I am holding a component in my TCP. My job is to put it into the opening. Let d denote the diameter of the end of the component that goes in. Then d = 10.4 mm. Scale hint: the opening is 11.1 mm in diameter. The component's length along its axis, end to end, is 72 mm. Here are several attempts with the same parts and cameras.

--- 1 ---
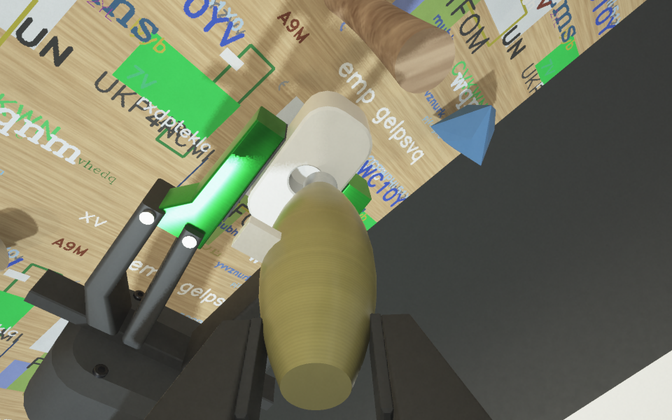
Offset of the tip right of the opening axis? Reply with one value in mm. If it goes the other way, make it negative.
+4.2

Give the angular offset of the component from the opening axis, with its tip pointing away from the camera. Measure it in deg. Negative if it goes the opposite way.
0

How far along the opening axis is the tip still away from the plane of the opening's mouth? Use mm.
2.8 mm

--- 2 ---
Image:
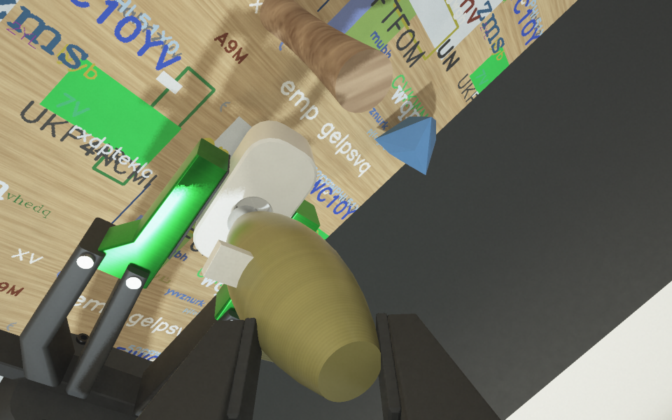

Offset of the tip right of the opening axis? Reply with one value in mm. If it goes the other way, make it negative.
-2.6

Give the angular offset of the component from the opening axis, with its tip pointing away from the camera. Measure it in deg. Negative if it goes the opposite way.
+10

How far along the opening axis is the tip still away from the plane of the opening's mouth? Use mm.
1.7 mm

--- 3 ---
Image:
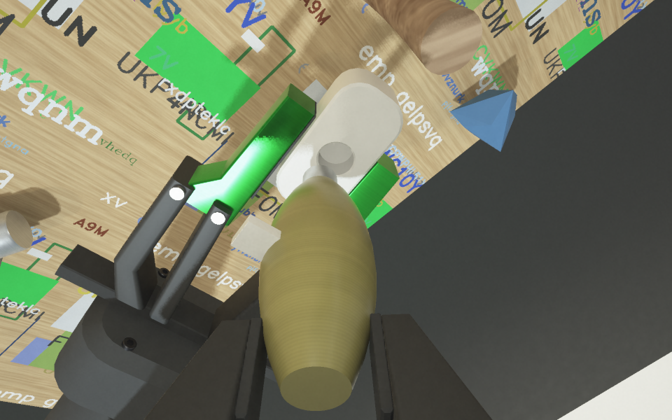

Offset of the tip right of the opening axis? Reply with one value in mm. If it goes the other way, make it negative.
-4.6

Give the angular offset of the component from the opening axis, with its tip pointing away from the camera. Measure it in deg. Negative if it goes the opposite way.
-1

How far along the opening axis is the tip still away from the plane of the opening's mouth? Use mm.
6.6 mm

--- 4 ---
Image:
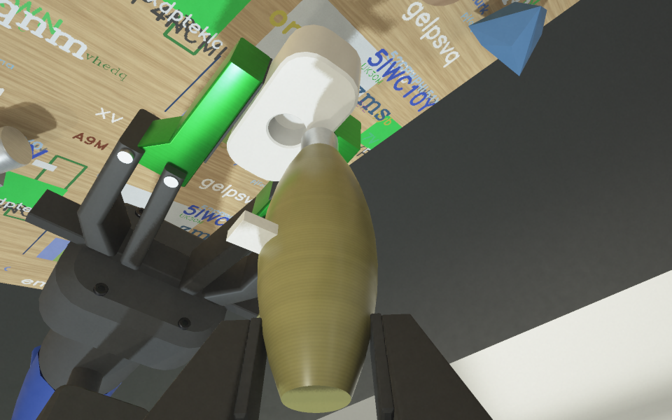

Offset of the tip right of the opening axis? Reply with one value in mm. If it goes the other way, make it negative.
+9.5

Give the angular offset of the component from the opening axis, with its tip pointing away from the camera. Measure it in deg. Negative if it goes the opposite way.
+1

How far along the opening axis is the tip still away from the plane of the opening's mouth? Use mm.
2.1 mm
